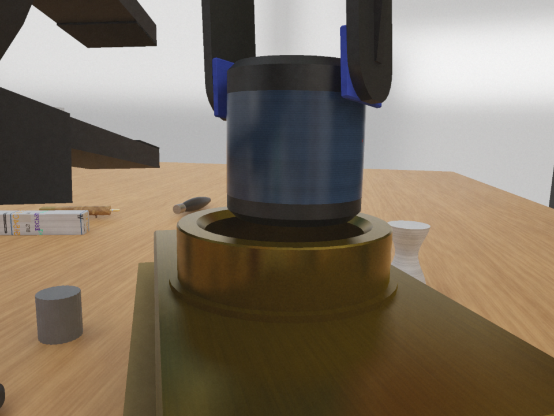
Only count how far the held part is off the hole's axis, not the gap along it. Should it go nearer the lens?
No
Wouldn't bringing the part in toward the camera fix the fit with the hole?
No
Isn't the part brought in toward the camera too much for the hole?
Yes
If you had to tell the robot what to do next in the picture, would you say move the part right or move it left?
I'd say move it left.
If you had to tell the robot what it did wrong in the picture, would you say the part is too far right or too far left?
I'd say it's too far right.
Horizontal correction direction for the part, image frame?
left
